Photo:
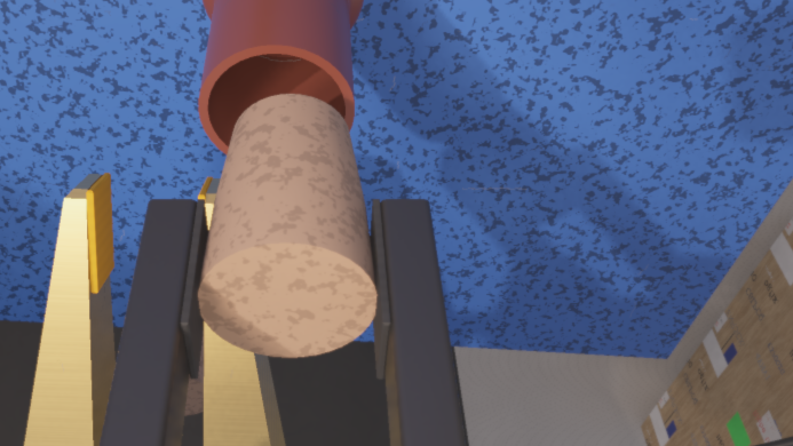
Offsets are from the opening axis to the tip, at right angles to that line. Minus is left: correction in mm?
-2.9 mm
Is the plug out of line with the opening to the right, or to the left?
right
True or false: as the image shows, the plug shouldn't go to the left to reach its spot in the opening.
False
